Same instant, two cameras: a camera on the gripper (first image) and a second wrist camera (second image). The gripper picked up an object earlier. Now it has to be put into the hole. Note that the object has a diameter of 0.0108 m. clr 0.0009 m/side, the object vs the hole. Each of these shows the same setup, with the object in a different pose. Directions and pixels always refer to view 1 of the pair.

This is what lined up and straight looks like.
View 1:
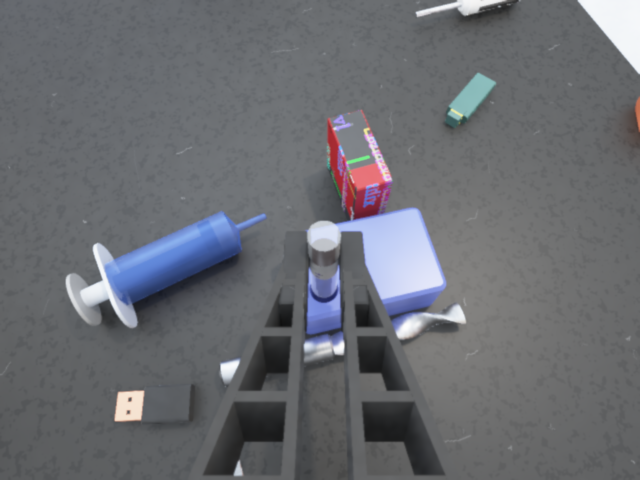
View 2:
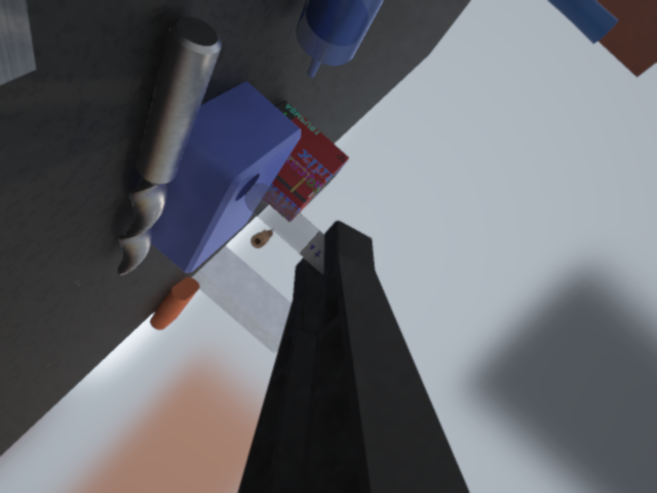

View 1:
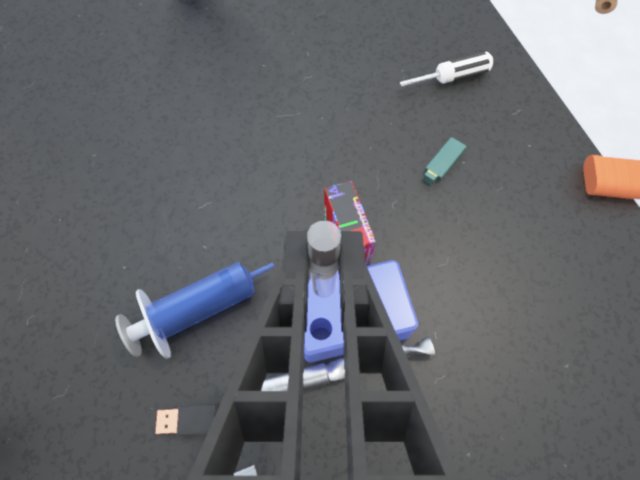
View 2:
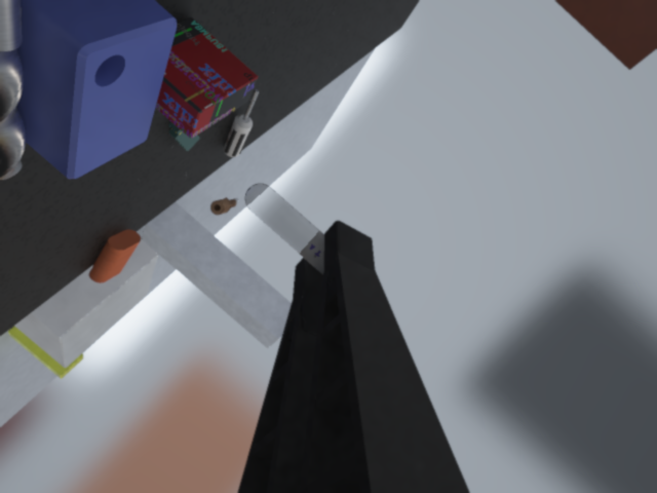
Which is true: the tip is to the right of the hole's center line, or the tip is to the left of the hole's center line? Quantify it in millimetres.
2 mm right
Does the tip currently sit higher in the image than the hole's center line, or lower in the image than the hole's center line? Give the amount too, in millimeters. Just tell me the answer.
4 mm higher
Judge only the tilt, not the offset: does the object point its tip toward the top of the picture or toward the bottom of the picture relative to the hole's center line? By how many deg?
0°
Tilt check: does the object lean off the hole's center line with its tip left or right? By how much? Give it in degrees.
0°
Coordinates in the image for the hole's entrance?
(321, 328)
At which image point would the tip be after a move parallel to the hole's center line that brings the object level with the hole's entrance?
(324, 321)
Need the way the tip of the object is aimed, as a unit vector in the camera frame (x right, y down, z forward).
[0.00, 0.41, 0.91]

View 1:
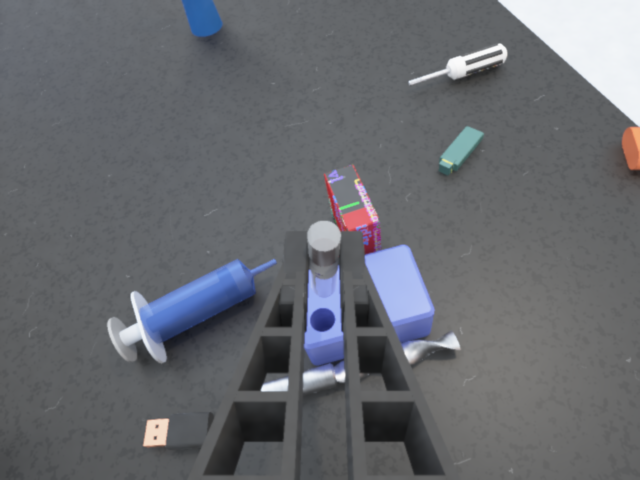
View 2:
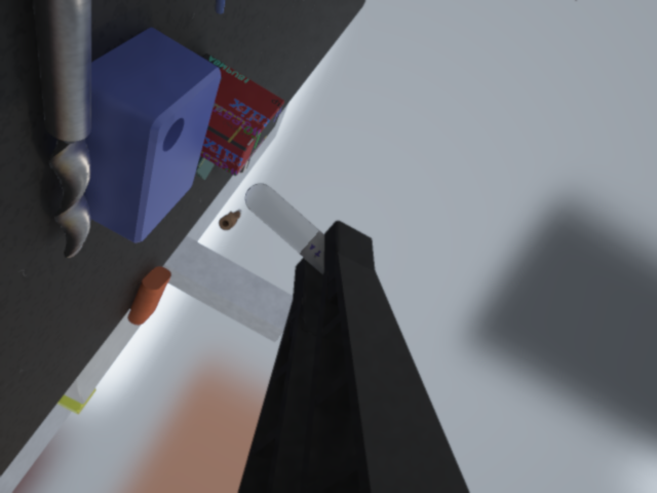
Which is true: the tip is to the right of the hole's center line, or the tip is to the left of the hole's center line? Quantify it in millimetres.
5 mm right
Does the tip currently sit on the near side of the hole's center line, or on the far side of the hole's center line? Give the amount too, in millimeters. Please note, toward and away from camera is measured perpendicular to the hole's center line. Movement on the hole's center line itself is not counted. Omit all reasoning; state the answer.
1 mm to the far side
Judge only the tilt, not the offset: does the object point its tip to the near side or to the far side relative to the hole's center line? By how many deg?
11° to the far side
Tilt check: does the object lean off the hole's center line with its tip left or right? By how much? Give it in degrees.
5° left
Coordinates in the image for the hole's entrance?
(322, 319)
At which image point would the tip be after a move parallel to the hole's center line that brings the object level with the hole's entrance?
(331, 315)
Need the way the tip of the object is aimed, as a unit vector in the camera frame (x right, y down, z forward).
[0.00, 0.41, 0.91]
